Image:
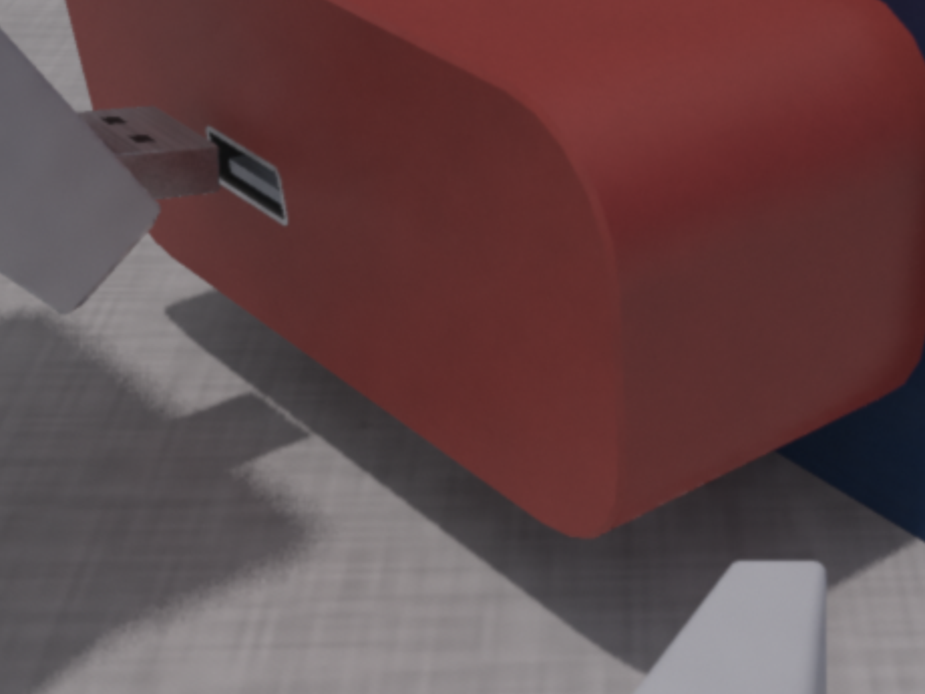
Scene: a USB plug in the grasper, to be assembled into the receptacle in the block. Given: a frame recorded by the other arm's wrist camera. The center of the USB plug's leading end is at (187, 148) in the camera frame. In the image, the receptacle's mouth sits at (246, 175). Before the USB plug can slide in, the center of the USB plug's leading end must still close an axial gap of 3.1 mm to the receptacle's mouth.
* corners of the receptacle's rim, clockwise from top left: (208, 130), (276, 172), (285, 221), (218, 177)
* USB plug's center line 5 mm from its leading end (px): (136, 153)
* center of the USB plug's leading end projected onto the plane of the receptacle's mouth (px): (217, 140)

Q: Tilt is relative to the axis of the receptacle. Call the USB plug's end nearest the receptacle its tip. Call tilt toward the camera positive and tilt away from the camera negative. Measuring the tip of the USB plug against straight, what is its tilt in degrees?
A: -4°

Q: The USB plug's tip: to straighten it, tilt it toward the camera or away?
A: Toward, by 4°.

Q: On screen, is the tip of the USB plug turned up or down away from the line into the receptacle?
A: down

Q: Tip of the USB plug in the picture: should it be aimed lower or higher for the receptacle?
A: higher

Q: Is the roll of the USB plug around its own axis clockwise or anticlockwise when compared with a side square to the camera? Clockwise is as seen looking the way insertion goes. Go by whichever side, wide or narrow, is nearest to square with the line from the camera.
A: clockwise

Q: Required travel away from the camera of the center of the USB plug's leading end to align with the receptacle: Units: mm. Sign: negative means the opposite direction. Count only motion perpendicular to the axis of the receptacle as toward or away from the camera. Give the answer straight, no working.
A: -3.5

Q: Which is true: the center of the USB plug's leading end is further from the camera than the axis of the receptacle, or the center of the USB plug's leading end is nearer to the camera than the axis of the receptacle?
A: further
